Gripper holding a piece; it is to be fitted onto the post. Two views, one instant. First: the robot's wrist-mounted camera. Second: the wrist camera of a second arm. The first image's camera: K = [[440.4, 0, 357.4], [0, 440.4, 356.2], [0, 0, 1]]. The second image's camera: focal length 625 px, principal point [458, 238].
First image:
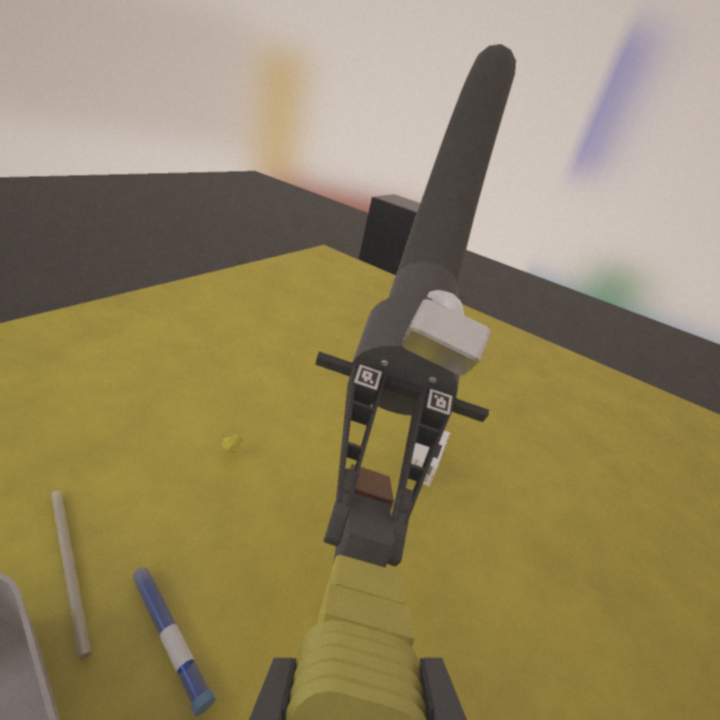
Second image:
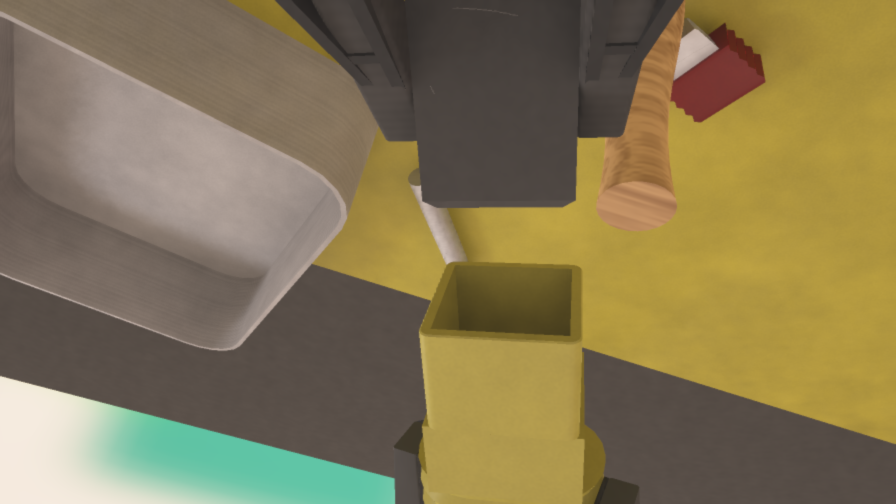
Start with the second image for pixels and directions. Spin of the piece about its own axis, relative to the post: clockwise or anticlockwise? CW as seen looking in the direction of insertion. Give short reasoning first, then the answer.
Across its leading end, its midline runs from [433, 293] to [582, 299]
Matched to the post, that would run from [432, 295] to [582, 297]
So it's rolled about 3° anticlockwise
Final answer: anticlockwise
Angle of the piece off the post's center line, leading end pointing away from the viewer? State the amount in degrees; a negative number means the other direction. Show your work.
Leading end at [506, 296]
50 mm back along its center line: [511, 478]
If it were straight, that would be at [511, 478]
The difference has a component of 0.0 px away from the viewer
At about 3.26 px/mm, that's 0.0 / 3.26 = 0.0 mm
Its rear end leans asin(0.0 / 50) = 0° that way
Final answer: 0
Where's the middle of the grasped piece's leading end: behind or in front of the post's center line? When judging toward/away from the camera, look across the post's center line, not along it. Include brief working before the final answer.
The second image: leading end at [506, 296], post at [502, 185]
The first image: leading end at [360, 595], post at [363, 558]
Let g be the gap along the axis, d the offset away from the second image's camera, and s the offset to the right in the second image
s ≈ 0.1 mm
In the second image it looks 22.6 mm out along the axis: 0.94 g - 0.35 d = 22.6
In the first image it looks 14.8 mm out along the axis: 0.46 g + 0.82 d + 0.34 s = 14.8
Solving: g = 25.4 mm, d = 3.7 mm
Final answer: behind
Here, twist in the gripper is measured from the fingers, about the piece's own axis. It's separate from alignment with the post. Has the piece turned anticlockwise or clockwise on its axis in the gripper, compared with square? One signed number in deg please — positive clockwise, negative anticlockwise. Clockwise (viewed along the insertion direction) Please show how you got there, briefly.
Across its leading end, its midline runs from [433, 293] to [582, 299]
Square in the fingers, that would run from [440, 283] to [579, 310]
So it's rolled about 16° clockwise
Final answer: 16
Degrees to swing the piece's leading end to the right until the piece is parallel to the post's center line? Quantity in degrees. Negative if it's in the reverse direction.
0
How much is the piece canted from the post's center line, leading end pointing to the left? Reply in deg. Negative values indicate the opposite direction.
0
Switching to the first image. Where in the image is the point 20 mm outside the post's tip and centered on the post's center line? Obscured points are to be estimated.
[363, 580]
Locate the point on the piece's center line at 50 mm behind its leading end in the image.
[358, 684]
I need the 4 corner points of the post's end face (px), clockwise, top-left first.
[350, 532], [390, 546], [376, 584], [336, 570]
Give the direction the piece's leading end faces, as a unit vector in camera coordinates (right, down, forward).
[0.02, -0.05, 1.00]
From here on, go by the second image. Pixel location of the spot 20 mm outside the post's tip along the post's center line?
[505, 282]
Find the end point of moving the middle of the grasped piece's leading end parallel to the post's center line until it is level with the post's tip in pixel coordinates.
[503, 178]
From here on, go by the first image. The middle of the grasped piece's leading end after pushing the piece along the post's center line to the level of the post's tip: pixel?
[360, 565]
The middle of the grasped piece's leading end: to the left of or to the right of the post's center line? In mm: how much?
left, 1.3 mm
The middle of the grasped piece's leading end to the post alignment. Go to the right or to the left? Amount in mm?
right, 1.3 mm
